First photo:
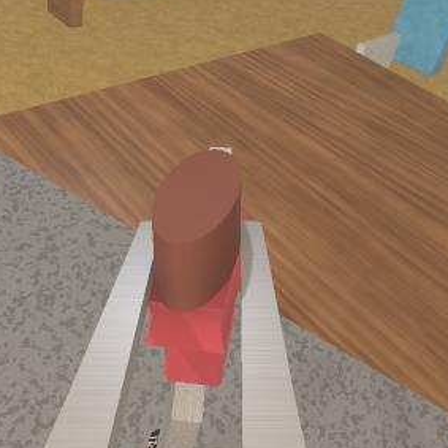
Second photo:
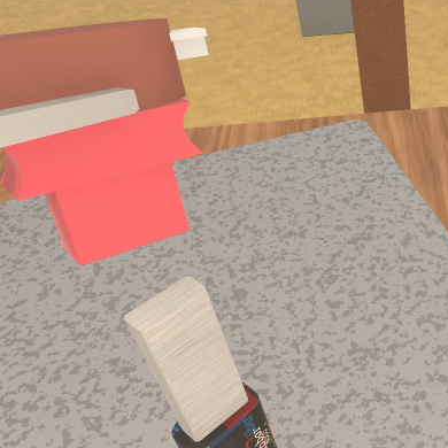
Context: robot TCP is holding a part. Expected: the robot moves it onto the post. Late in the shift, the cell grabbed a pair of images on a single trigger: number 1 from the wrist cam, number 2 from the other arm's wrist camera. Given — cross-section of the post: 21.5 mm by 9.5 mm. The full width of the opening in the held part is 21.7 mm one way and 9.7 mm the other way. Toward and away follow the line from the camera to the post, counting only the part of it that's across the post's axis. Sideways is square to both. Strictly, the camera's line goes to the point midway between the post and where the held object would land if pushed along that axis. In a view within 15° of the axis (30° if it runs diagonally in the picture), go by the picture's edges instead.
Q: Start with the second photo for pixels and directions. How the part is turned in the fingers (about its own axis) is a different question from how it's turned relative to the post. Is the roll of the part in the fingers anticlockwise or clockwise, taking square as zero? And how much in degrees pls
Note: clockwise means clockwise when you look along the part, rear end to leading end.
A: clockwise, 9°
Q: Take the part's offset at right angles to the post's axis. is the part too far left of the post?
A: yes
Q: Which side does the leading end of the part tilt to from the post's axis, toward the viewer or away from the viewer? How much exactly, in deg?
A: toward, 14°
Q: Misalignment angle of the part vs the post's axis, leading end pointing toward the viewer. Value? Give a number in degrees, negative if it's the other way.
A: 14
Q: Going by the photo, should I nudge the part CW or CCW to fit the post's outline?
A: Nudge it 9° CCW.
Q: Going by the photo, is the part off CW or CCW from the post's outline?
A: It's off 9° CW.
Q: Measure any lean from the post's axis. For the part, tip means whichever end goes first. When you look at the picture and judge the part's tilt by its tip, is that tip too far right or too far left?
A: The tip is too far left.
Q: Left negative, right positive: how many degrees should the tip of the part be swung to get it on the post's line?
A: 6°
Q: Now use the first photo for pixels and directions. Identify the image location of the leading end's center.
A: (203, 345)
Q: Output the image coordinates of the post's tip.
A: (190, 386)
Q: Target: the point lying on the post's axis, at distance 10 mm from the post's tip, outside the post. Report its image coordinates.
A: (195, 368)
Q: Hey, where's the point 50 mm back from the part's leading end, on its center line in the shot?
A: (199, 193)
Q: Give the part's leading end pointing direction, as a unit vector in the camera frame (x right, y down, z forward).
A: [-0.01, 0.93, 0.38]
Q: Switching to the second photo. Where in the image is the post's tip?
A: (165, 302)
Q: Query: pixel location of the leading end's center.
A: (128, 239)
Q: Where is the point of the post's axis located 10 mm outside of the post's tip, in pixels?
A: (154, 277)
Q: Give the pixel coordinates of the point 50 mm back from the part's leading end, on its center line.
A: (64, 37)
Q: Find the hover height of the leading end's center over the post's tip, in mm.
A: 25 mm
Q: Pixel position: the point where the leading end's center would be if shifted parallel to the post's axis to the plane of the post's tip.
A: (159, 306)
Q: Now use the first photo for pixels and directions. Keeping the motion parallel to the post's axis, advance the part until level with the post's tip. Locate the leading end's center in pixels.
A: (189, 392)
